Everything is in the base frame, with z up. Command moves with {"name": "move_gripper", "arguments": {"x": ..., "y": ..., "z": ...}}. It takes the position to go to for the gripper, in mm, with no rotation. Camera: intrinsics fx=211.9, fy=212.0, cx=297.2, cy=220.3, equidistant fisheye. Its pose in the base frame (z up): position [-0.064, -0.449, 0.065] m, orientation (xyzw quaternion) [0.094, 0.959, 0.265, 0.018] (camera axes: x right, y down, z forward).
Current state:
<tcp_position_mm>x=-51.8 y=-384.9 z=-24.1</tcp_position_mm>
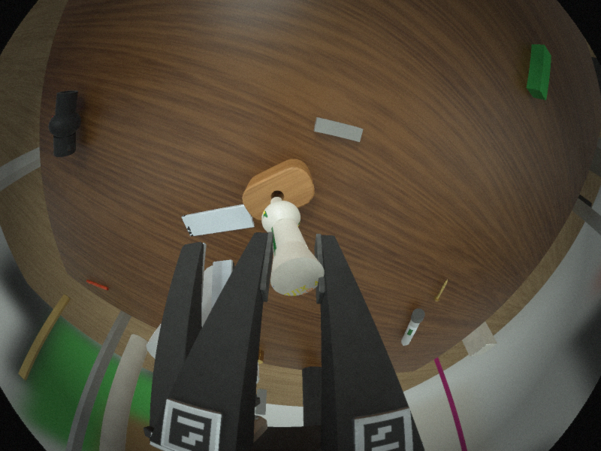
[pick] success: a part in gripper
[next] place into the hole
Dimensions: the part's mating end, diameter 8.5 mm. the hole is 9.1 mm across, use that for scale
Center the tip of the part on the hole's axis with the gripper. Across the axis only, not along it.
{"name": "move_gripper", "arguments": {"x": -52.6, "y": -386.9, "z": -24.1}}
